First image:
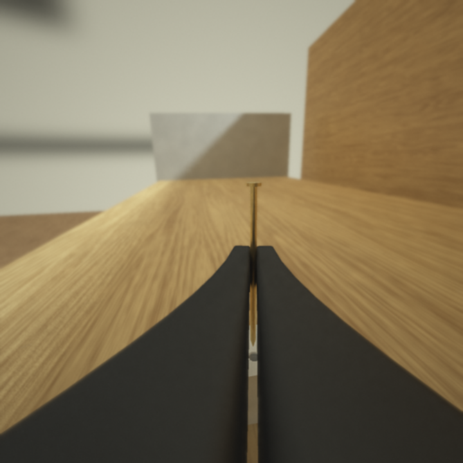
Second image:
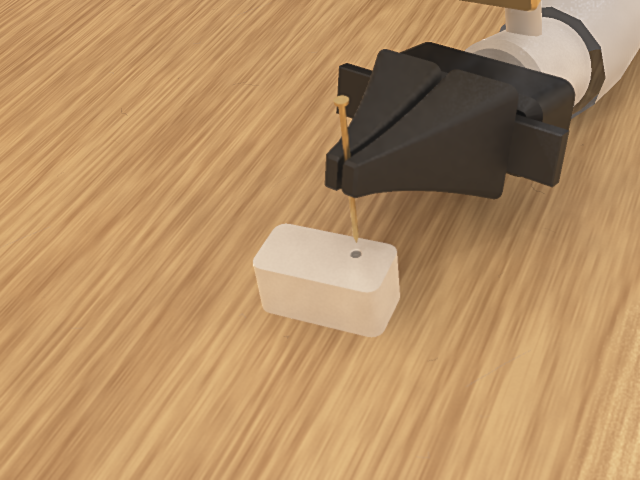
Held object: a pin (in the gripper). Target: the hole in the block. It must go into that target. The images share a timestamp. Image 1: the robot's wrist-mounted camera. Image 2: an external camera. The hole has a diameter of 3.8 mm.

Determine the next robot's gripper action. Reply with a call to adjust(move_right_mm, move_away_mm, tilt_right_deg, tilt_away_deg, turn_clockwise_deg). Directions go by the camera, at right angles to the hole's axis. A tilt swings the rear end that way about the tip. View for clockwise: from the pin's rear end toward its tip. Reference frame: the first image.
adjust(0.4, 0.5, 0, 0, 0)
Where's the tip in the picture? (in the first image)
(253, 346)
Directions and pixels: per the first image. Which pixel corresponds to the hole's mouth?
(254, 356)
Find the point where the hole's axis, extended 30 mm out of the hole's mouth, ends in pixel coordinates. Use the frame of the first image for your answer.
(254, 280)
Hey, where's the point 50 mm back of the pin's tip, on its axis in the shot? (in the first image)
(253, 204)
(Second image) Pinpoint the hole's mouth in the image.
(355, 253)
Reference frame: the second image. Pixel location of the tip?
(356, 242)
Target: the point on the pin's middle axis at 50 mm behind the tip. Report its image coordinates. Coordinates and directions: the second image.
(343, 117)
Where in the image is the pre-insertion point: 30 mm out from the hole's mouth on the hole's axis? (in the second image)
(348, 183)
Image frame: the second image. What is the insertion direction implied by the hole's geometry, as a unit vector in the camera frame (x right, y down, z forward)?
[0.11, 0.74, 0.66]
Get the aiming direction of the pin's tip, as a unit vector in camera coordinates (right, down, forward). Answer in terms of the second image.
[0.11, 0.74, 0.66]
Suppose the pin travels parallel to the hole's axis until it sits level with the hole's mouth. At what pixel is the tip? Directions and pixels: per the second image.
(357, 253)
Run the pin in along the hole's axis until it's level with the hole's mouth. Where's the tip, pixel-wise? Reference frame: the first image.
(252, 357)
